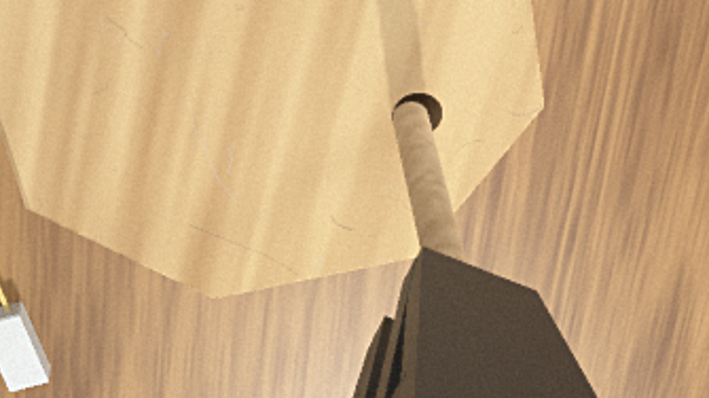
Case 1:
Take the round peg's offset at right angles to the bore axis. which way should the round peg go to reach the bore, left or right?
right
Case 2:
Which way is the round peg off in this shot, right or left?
It's off to the left.
